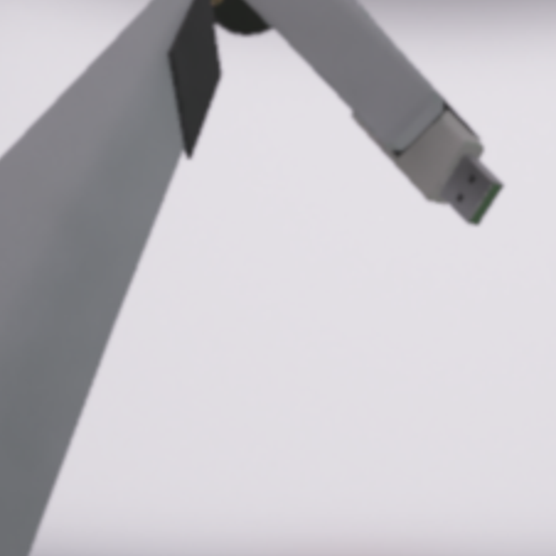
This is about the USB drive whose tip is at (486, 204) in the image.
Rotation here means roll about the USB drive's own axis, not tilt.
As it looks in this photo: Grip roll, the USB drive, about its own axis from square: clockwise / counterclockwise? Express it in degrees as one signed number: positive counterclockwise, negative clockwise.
19
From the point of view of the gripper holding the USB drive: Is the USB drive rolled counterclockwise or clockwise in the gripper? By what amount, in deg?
clockwise, 19°
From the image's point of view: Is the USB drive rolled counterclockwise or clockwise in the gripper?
counterclockwise
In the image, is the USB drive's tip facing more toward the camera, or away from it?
toward
